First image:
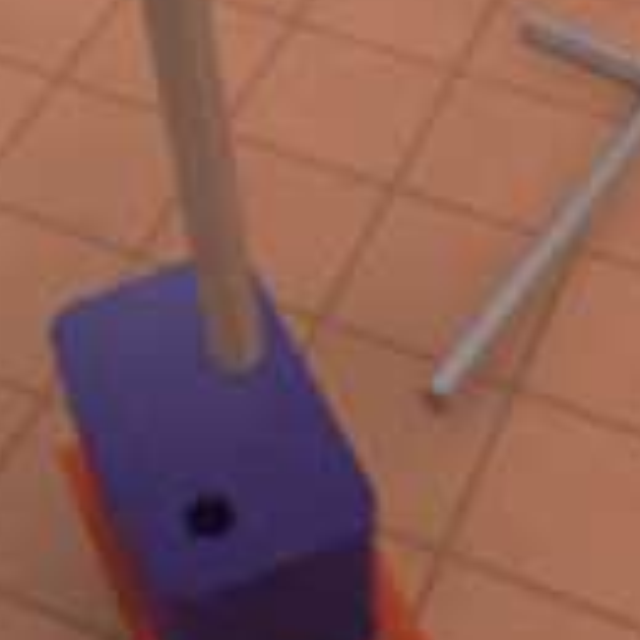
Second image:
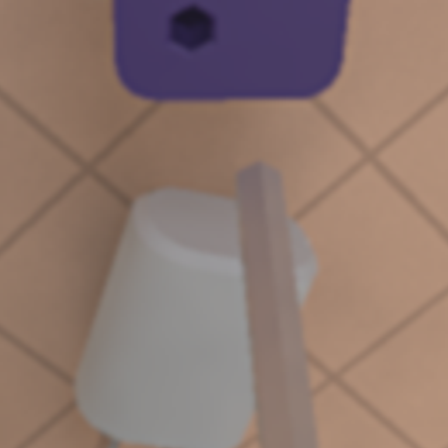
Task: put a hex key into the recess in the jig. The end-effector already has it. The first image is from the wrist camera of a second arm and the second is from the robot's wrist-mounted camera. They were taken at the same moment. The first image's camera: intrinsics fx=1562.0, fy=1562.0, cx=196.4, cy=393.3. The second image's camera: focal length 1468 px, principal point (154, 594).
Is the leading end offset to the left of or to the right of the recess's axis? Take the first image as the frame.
right

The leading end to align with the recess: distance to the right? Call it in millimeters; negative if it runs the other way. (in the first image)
-5.6

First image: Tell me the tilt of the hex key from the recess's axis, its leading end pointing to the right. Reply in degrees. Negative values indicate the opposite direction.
1

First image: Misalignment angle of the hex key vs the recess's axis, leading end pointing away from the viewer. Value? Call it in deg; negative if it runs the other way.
-1
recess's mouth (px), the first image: (210, 516)
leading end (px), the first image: (237, 354)
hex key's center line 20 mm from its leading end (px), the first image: (213, 217)
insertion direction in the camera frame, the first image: [0.10, 0.57, 0.82]
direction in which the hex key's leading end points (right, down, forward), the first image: [0.13, 0.57, 0.81]
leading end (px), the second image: (258, 181)
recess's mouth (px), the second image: (191, 30)
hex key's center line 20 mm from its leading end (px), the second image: (271, 296)
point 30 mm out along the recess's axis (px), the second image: (206, 172)
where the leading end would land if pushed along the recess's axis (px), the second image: (237, 41)
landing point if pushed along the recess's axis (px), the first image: (258, 508)

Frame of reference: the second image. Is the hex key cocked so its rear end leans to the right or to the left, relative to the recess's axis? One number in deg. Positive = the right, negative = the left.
-1

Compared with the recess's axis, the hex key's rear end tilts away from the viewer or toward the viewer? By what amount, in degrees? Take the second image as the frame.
toward, 1°
